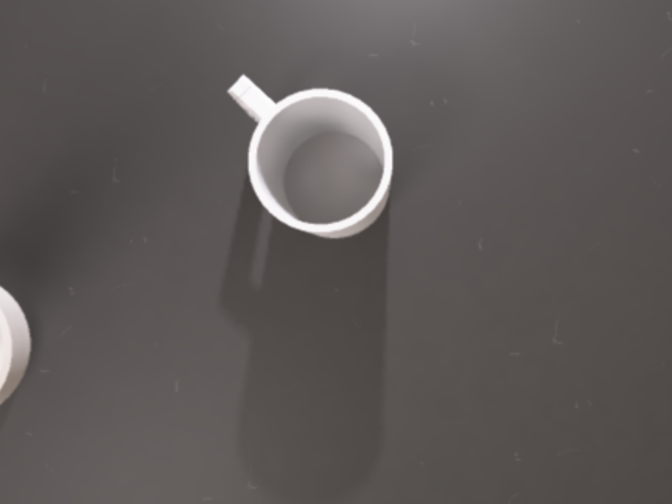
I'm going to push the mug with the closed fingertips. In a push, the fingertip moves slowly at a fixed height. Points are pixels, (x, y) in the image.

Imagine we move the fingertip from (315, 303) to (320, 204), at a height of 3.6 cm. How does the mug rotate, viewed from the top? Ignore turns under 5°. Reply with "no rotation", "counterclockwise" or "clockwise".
no rotation
